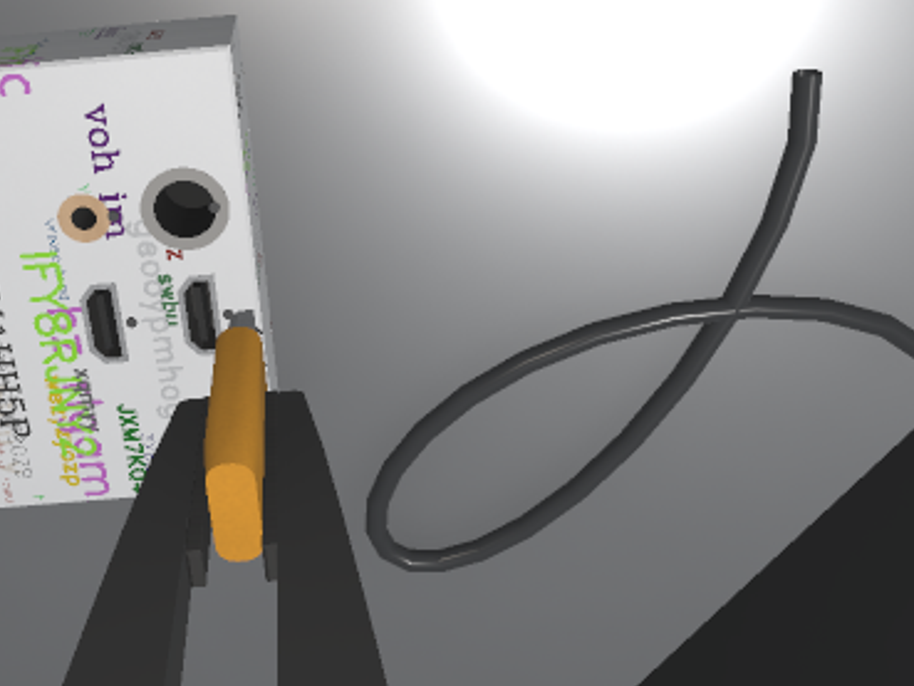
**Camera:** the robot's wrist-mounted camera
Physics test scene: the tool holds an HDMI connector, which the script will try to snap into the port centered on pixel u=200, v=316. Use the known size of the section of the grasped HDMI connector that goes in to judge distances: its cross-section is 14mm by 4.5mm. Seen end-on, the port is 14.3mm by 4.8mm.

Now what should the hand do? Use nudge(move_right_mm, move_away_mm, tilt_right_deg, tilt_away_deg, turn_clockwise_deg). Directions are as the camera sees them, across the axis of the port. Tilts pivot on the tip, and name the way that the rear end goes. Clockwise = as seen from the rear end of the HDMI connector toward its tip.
nudge(-8.5, 1.3, 0, 0, 0)
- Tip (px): (245, 345)
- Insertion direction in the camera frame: [-0.01, -0.37, 0.93]
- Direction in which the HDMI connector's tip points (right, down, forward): [-0.01, -0.37, 0.93]
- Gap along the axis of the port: 11 mm
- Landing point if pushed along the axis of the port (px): (247, 314)
